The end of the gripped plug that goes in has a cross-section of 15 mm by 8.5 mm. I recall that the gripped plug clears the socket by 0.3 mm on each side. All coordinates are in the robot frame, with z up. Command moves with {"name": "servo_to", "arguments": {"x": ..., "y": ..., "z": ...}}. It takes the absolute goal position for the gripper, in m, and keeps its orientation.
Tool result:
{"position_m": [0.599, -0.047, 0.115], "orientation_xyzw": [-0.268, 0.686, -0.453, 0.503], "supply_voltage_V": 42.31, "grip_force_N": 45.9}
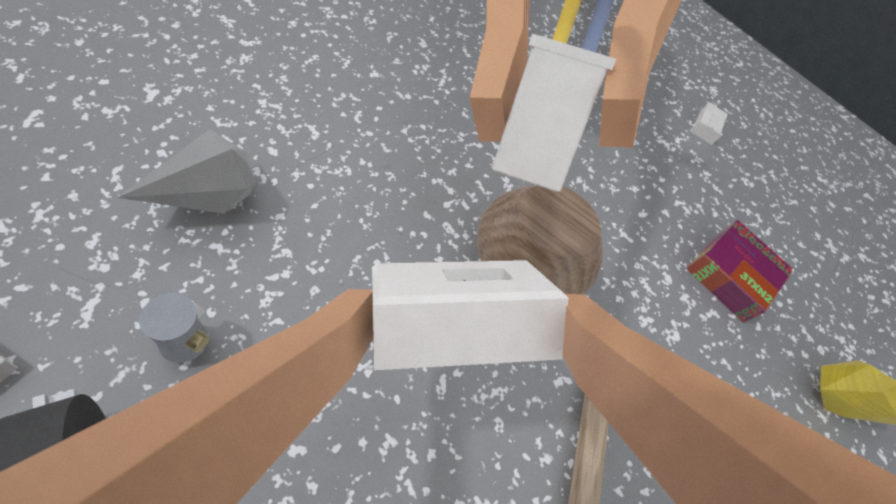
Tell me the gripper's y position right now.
-0.047 m
